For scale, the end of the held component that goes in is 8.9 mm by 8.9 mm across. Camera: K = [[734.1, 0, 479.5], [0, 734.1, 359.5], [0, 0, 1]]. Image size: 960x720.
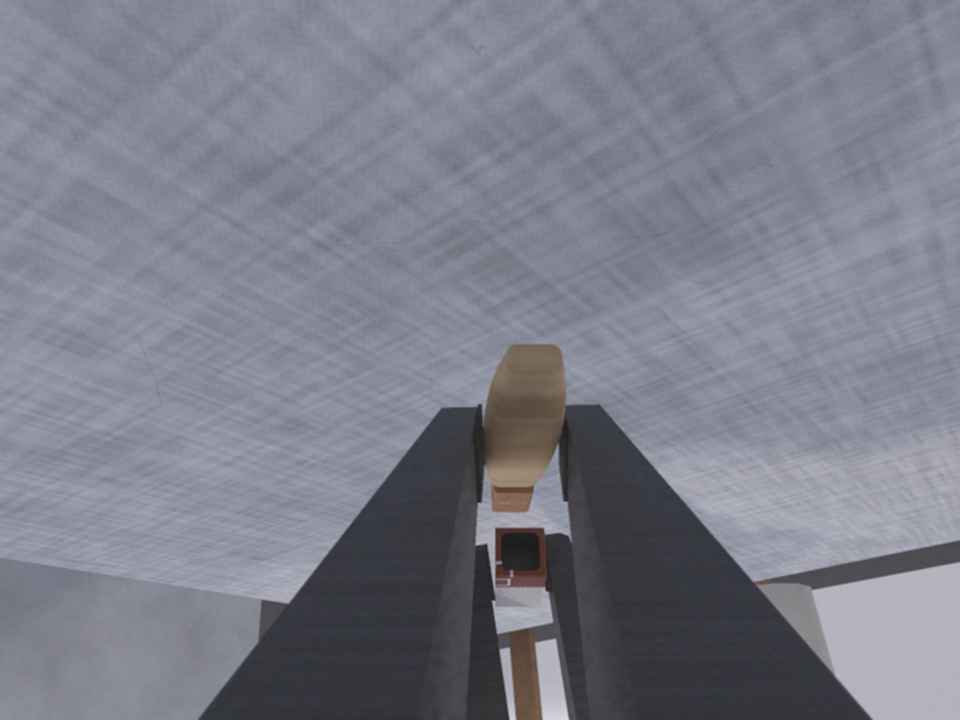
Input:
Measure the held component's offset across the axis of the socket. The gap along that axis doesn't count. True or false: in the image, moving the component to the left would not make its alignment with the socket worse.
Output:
False
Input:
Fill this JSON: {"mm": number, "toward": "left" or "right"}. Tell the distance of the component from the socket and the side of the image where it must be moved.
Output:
{"mm": 4, "toward": "right"}
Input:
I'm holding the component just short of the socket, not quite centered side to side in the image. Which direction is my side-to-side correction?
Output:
Rightward.
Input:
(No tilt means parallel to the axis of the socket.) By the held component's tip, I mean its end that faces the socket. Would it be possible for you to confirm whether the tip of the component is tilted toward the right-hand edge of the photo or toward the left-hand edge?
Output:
It is tilted toward the left-hand edge.
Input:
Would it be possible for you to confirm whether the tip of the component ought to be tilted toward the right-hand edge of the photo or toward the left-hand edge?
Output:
It ought to be tilted toward the right-hand edge.
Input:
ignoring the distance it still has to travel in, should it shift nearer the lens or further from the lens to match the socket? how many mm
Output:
nearer the lens, 5 mm
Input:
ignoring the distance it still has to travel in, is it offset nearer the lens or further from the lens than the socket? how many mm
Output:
further from the lens, 5 mm
